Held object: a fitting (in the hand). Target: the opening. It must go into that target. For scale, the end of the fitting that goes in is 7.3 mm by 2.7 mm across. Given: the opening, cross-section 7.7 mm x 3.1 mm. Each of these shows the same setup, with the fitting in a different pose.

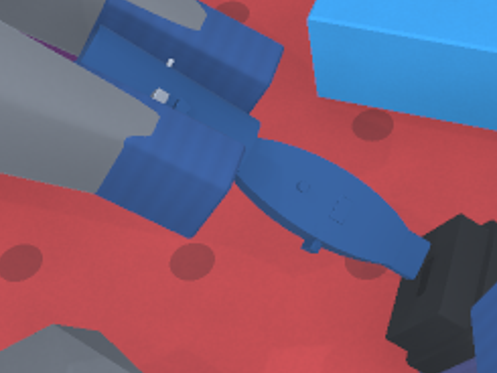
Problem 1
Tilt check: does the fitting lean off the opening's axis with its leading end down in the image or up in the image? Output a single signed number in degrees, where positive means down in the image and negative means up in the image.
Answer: 0
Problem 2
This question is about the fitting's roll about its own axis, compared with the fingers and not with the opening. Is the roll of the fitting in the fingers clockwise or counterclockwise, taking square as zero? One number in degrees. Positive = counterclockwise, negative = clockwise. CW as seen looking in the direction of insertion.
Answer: -25
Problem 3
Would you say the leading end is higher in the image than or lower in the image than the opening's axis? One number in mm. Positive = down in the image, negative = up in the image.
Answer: -2
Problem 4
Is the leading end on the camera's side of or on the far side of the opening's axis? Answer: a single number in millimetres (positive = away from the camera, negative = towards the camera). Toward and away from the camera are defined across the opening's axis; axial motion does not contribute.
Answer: -1
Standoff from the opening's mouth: 3 mm

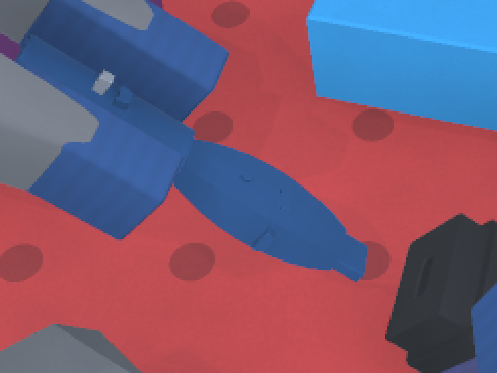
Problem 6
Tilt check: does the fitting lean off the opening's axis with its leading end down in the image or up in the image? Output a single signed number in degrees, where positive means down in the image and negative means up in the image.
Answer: 0
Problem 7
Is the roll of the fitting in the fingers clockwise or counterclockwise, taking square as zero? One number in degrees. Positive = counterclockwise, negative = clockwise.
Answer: 15
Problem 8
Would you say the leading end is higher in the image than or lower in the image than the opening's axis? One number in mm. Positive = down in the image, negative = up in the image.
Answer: 4
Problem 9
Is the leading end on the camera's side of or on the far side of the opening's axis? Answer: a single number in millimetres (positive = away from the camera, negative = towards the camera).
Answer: 2
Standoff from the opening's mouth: 10 mm

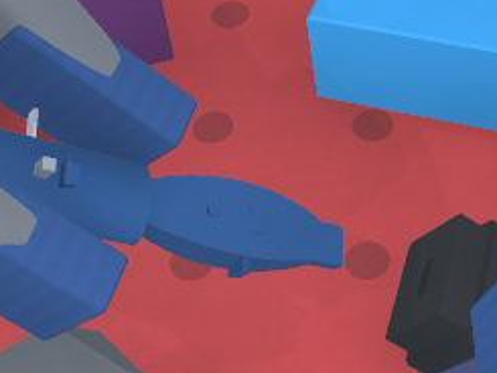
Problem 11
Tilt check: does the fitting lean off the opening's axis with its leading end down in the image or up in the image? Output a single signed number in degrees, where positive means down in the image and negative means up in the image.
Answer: -15
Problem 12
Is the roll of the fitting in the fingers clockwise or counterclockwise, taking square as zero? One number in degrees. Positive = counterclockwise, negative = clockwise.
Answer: -2
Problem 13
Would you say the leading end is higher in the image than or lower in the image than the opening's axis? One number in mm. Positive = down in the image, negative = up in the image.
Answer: 3
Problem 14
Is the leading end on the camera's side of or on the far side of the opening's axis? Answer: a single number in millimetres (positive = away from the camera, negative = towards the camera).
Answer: -1
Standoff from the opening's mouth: 17 mm

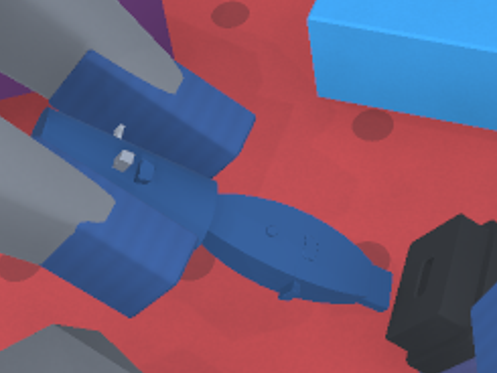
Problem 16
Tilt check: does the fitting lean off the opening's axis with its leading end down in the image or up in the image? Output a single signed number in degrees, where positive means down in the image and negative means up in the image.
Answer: -6
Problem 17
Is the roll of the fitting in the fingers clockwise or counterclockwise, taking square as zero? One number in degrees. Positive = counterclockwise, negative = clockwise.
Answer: 0
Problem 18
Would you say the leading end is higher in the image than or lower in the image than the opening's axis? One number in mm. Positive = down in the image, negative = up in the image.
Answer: 6
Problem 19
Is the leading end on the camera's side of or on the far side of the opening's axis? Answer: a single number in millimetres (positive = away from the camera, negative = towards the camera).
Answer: 4
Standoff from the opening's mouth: 3 mm

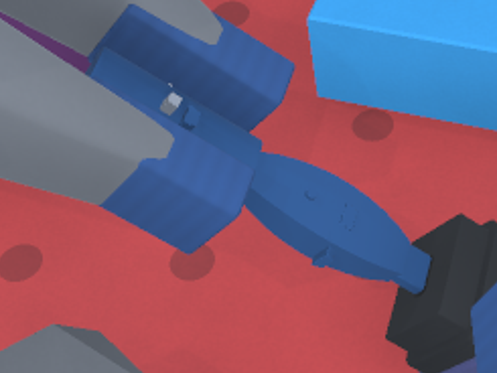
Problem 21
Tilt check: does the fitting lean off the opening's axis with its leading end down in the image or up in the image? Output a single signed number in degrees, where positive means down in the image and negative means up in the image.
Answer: 0
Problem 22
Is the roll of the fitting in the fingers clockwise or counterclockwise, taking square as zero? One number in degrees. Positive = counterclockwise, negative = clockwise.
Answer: 0
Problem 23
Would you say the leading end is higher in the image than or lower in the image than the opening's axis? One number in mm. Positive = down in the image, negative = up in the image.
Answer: 0
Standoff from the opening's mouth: 0 mm

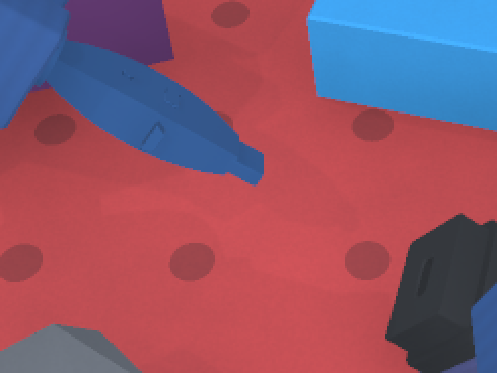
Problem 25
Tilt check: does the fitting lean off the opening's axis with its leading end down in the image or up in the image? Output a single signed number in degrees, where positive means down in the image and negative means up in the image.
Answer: -2
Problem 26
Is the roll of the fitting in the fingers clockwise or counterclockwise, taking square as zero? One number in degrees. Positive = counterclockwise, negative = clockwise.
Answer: 0
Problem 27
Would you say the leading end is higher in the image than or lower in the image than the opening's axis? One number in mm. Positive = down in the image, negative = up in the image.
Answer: -1
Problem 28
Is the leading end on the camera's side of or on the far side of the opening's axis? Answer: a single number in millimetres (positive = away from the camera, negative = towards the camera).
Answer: -2
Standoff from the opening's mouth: 35 mm

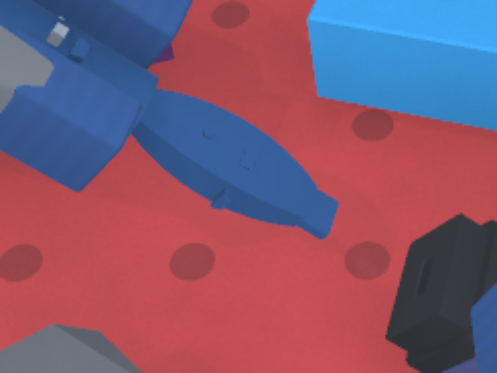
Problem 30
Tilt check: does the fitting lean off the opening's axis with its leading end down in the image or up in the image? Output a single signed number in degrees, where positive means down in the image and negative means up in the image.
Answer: 0
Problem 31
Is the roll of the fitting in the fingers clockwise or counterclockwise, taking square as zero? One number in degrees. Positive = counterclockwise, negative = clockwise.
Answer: 0
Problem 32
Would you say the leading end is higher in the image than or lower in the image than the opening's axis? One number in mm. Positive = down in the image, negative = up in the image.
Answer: 0
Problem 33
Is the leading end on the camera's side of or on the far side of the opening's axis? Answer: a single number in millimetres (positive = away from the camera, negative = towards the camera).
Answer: 0
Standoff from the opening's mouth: 20 mm

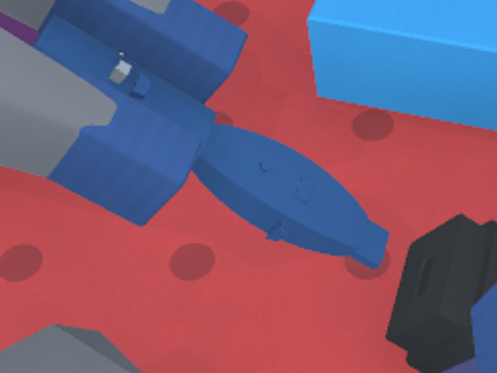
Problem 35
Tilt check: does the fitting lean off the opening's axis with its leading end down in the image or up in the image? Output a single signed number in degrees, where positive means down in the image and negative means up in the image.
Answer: 0
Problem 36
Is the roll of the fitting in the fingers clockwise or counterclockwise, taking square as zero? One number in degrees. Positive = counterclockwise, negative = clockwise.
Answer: 0
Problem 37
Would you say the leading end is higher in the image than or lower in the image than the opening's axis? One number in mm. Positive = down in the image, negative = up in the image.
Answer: 0
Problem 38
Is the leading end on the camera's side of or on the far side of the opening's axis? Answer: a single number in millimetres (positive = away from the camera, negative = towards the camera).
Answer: 0
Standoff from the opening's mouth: 9 mm
